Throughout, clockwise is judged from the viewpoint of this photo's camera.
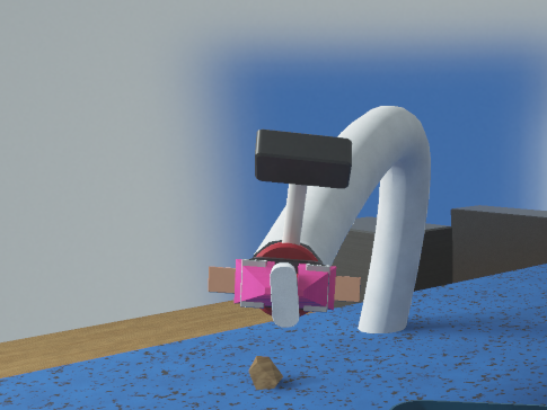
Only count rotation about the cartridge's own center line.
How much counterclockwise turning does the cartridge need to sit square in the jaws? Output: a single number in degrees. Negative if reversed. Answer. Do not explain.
-7
